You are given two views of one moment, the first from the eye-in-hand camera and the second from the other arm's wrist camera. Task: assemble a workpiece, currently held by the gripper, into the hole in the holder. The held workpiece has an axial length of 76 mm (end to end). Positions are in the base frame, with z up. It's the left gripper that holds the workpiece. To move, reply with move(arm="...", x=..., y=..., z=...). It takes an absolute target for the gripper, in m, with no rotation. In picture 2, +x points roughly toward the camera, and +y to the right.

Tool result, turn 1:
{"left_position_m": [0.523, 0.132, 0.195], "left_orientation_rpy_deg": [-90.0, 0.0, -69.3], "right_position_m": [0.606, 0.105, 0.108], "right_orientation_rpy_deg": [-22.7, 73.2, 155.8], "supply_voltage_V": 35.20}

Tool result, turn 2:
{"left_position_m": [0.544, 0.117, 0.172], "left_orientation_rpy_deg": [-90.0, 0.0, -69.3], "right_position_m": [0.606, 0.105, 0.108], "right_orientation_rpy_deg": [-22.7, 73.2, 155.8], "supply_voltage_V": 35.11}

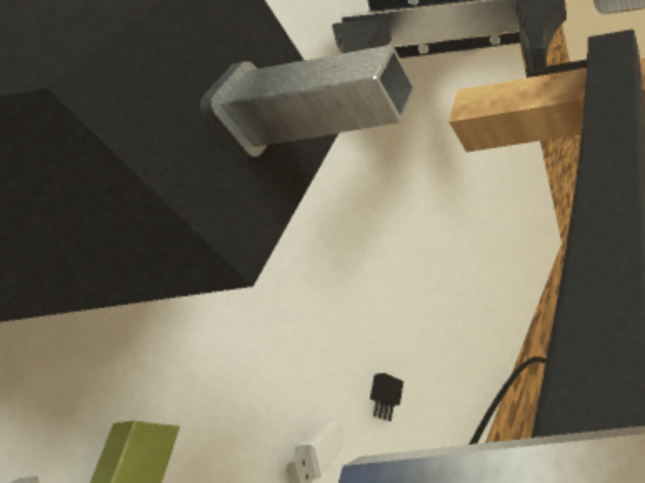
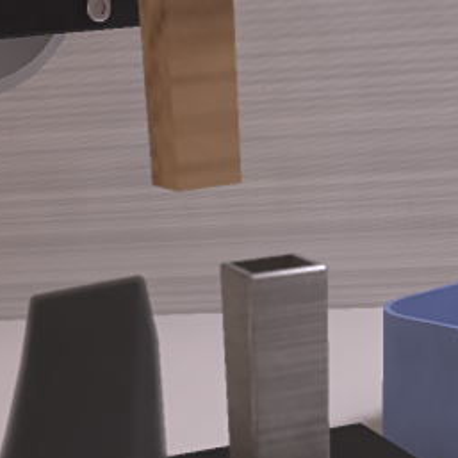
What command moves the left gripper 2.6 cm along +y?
move(arm="left", x=0.544, y=0.143, z=0.172)
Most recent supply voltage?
35.11 V
